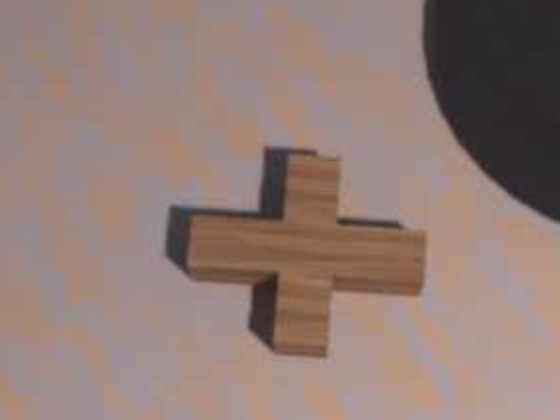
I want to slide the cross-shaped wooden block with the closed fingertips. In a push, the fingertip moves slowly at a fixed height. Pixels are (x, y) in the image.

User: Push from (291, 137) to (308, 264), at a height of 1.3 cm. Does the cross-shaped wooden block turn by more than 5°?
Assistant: No
